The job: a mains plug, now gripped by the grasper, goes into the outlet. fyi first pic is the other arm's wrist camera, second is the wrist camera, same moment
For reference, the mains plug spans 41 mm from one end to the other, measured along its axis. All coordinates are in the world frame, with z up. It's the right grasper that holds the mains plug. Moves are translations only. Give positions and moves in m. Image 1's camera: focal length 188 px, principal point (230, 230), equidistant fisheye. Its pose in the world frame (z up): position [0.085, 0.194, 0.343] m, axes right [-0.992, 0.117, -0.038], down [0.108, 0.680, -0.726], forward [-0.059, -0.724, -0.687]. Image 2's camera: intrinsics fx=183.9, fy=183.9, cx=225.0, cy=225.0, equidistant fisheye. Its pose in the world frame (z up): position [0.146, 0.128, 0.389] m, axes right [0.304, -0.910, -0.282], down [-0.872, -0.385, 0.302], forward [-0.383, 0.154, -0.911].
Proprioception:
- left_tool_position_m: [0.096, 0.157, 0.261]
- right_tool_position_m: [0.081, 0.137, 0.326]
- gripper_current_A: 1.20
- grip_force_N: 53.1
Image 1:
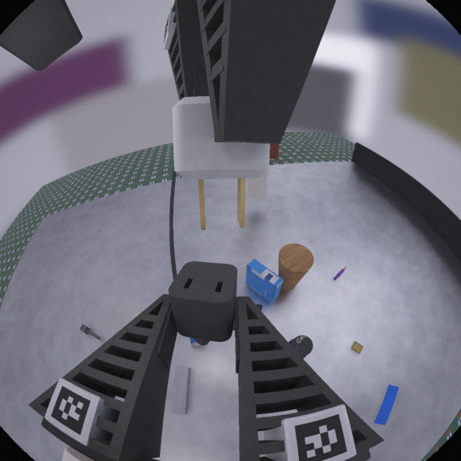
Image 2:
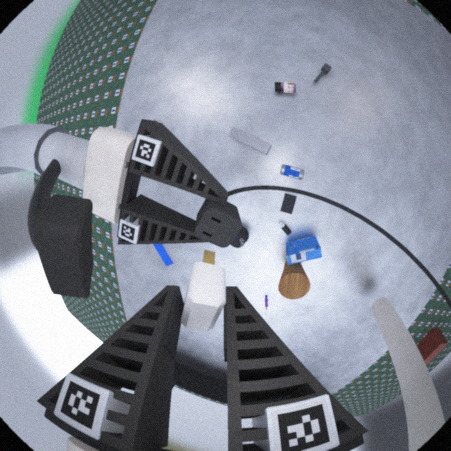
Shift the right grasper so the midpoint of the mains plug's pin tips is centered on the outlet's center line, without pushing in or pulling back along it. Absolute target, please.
[0.089, 0.136, 0.326]

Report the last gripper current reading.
1.20 A

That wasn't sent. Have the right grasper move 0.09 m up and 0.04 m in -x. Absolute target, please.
[0.041, 0.137, 0.416]
